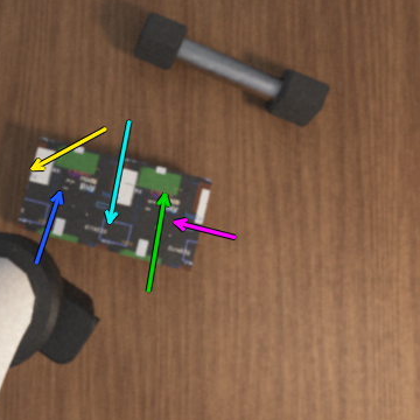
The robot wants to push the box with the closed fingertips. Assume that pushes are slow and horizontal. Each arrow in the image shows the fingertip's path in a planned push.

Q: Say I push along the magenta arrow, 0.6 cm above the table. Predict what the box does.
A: It slides along with almost no turn.
